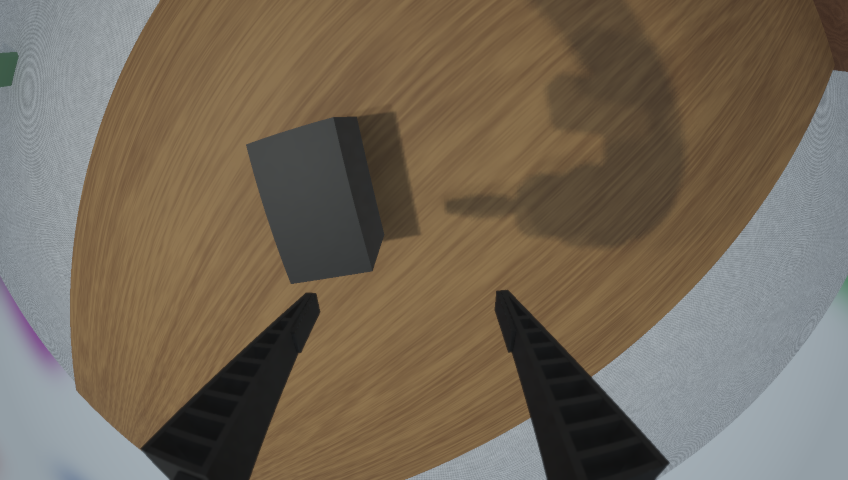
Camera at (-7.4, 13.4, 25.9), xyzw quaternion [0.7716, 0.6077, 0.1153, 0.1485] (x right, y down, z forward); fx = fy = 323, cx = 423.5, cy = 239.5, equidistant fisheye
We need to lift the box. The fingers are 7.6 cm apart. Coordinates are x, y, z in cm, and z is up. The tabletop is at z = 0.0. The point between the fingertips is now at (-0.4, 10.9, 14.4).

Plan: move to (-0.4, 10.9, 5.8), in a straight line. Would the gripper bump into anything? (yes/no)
yes

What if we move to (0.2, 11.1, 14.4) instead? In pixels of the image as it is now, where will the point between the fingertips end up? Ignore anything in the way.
(412, 312)

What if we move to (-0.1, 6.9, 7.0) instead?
(354, 255)
